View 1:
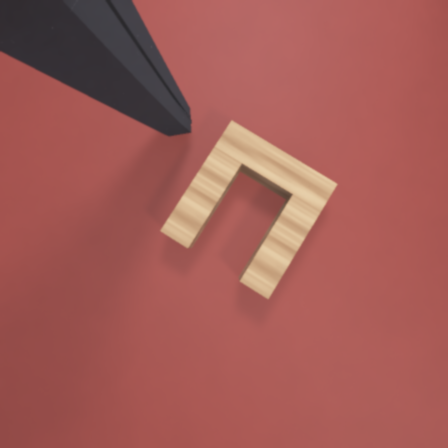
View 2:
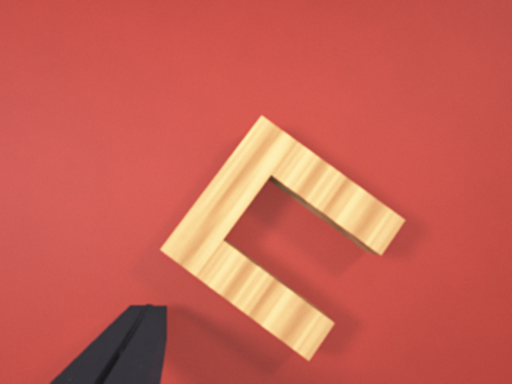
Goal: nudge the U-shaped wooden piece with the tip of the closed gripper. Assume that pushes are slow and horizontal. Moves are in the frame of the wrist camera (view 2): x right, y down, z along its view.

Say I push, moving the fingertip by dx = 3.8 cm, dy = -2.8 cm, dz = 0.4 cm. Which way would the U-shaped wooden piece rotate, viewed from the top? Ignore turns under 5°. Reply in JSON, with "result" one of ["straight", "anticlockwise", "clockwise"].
{"result": "straight"}
